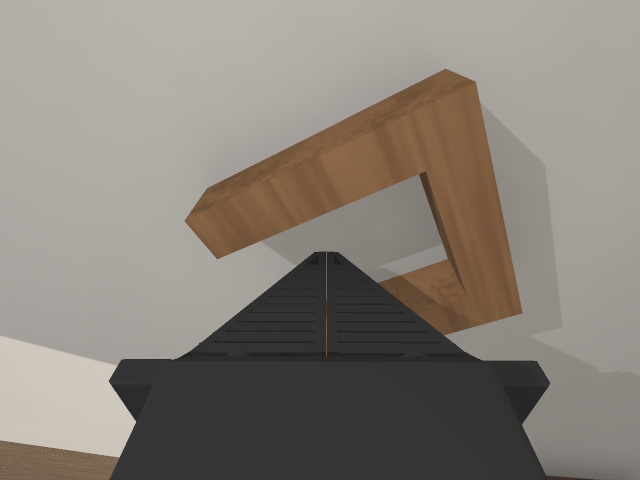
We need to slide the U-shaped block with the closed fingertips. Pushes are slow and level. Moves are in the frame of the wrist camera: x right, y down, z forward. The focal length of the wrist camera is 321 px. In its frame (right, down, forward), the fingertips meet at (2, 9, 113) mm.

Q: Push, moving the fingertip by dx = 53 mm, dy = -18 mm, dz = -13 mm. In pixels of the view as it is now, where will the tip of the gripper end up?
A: (498, 210)

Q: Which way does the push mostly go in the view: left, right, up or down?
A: right

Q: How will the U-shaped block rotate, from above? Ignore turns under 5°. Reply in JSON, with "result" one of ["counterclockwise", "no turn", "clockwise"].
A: {"result": "no turn"}
